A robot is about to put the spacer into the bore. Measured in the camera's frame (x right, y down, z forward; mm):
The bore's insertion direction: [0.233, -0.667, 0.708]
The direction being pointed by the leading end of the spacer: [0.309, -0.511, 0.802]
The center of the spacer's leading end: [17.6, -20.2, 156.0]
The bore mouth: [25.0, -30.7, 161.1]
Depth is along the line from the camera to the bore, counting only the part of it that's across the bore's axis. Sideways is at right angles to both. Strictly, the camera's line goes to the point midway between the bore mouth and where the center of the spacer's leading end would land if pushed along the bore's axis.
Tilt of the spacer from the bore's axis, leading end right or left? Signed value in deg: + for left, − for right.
-6

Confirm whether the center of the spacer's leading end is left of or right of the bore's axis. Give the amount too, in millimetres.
Left, 4.2 mm

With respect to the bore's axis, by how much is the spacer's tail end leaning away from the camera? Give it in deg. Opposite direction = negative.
-10

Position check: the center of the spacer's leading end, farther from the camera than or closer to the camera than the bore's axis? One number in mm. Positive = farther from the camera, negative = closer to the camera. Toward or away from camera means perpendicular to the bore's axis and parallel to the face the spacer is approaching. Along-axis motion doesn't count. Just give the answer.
4.7
